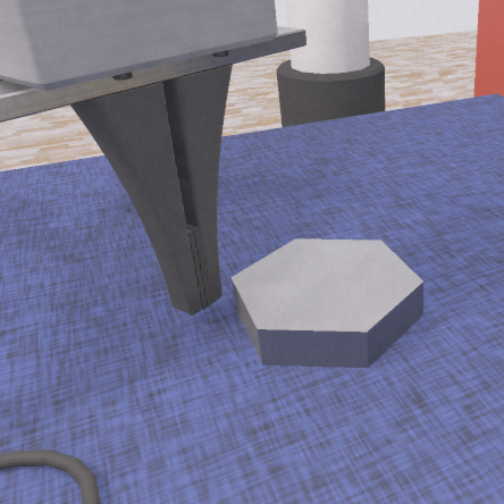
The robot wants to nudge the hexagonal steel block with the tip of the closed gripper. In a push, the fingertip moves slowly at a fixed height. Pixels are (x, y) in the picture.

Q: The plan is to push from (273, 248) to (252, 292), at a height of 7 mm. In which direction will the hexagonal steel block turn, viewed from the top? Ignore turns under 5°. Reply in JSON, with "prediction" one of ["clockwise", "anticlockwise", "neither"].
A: {"prediction": "anticlockwise"}
